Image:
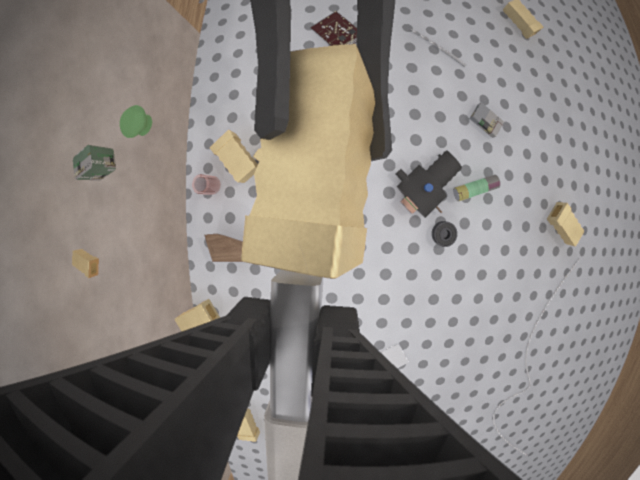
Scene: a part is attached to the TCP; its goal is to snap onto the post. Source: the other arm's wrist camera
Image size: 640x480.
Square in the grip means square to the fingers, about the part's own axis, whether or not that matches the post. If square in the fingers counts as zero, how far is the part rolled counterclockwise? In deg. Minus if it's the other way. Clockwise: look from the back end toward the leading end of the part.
31
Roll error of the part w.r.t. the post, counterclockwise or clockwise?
clockwise
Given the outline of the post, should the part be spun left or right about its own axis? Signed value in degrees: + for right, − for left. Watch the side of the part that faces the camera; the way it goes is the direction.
16
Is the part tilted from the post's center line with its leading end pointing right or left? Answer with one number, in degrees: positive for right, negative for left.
-3
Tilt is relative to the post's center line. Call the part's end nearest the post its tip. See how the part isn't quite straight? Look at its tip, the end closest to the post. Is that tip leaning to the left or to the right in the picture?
Left
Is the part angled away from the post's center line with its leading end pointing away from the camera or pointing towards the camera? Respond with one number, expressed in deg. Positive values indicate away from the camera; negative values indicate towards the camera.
-1
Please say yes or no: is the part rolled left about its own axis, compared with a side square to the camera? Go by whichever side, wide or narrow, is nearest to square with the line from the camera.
yes
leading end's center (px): [309, 262]
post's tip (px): [300, 275]
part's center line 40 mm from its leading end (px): [328, 98]
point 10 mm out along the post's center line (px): [302, 233]
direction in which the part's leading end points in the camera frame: [-0.11, 0.99, 0.07]
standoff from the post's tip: 3.5 mm
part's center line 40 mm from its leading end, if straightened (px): [321, 96]
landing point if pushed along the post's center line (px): [308, 277]
